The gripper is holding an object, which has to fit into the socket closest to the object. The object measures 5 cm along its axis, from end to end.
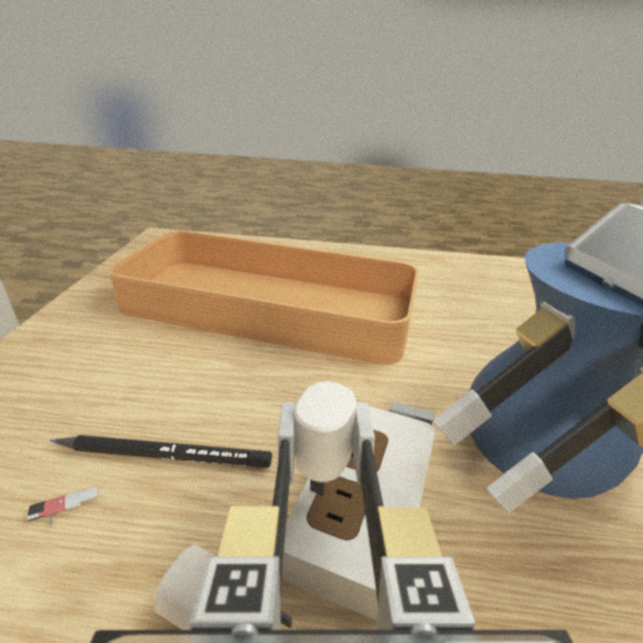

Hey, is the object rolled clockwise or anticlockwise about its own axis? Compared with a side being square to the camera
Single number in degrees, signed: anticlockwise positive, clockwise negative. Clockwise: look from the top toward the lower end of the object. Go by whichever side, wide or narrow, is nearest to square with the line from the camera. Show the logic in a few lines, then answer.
Across its lower end, its midline runs from (316, 478) to (329, 484)
Square to the camera, that would run from (316, 481) to (330, 481)
So it's rolled about 24° clockwise
Answer: -24

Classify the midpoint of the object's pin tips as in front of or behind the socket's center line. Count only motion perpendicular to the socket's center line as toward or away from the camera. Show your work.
Lower end at (323, 481), socket at (339, 505)
Gap along the axis ≈ 7.1 mm
Pushed straight in, it lands at (322, 491)
Its miss has a component of 12.2 px away from the viewer
Scale that way ≈ 1.93 px/mm
Offset = 12.2 / 1.93 = 6.3 mm
Answer: Behind

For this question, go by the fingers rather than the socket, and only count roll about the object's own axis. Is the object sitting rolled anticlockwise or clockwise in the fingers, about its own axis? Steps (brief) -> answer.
Across its lower end, its midline runs from (316, 478) to (329, 484)
Square in the fingers, that would run from (316, 481) to (330, 481)
So it's rolled about 26° clockwise
Answer: Clockwise

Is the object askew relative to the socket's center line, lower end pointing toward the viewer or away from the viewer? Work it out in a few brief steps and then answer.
Lower end at (323, 481)
50 mm back along its center line: (325, 403)
If it were straight, that would be at (328, 399)
The difference has a component of 4.8 px toward the viewer
At about 1.78 px/mm, that's 4.8 / 1.78 = 2.7 mm
Its top leans asin(2.7 / 50) = 3° that way, so its lower end points away from the viewer
Answer: Away

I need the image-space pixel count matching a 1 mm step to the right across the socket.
2.2

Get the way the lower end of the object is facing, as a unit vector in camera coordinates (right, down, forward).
[-0.02, 0.81, 0.58]
